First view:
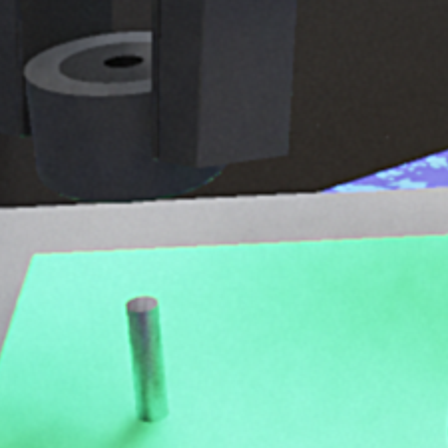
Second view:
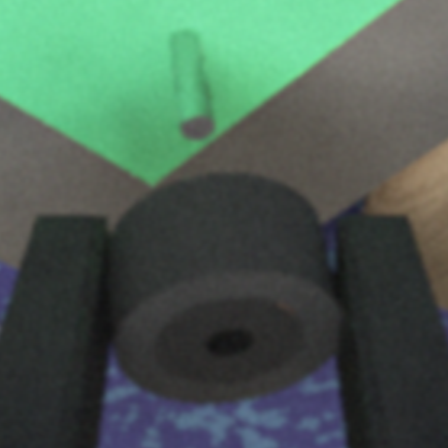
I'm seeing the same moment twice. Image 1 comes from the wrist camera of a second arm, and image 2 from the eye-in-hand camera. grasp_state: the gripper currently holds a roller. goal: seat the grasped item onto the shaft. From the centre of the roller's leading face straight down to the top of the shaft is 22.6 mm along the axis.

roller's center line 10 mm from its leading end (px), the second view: (223, 301)
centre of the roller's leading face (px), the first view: (133, 166)
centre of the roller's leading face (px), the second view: (214, 240)
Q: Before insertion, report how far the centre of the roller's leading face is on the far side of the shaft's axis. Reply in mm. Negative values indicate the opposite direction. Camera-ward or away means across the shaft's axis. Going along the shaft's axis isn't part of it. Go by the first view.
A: +0.7
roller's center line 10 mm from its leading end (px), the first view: (127, 102)
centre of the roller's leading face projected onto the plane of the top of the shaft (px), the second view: (197, 122)
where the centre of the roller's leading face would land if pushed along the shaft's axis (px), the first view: (146, 300)
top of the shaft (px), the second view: (197, 128)
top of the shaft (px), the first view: (141, 303)
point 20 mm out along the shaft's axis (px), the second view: (212, 231)
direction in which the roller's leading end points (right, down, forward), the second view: [-0.12, -0.71, 0.69]
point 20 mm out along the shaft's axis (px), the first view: (130, 185)
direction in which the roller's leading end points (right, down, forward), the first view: [0.07, 0.90, 0.42]
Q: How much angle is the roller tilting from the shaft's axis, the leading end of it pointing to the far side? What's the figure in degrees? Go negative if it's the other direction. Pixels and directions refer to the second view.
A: 0
